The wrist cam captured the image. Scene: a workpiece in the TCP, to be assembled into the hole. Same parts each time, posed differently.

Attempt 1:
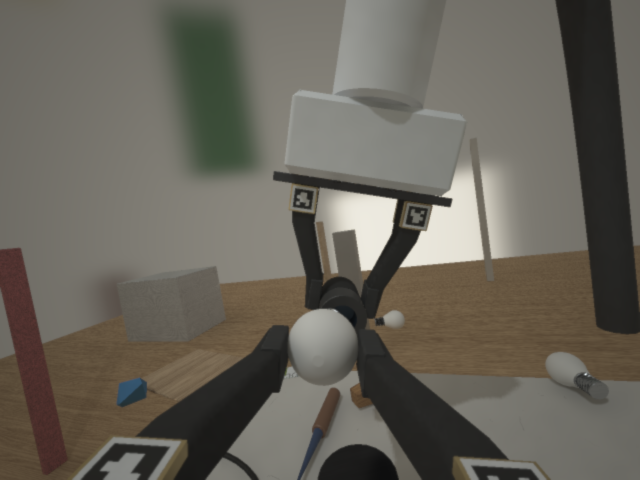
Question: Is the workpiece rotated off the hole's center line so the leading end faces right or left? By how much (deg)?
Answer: 5.1° right
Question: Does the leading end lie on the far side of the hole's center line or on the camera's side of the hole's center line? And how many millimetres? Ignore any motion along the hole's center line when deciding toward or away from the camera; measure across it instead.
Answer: 1.1 mm to the camera's side
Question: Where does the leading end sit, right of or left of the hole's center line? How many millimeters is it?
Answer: 7.8 mm left
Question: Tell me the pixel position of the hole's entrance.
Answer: (342, 319)
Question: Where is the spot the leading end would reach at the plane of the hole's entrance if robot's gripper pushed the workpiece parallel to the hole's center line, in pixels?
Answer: (329, 318)

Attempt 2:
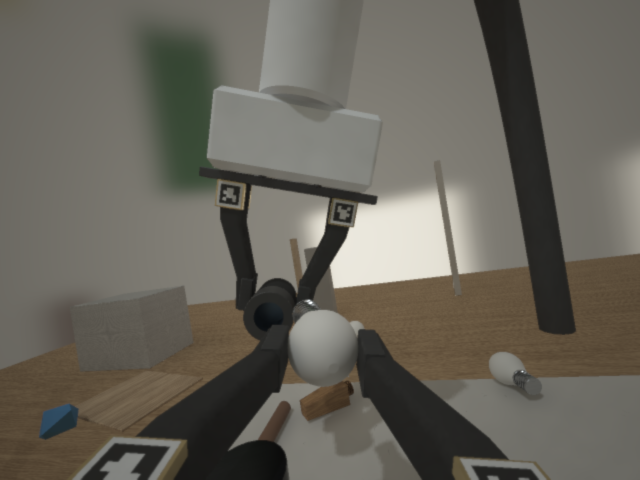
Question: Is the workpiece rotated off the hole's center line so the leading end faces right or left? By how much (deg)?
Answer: 13.5° left
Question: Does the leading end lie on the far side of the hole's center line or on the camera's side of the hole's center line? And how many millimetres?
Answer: 8.0 mm to the camera's side
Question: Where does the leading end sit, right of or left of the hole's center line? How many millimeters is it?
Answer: 21.2 mm right
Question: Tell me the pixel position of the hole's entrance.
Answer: (268, 317)
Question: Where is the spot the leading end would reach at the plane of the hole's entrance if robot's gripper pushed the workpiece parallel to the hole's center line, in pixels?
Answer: (305, 311)
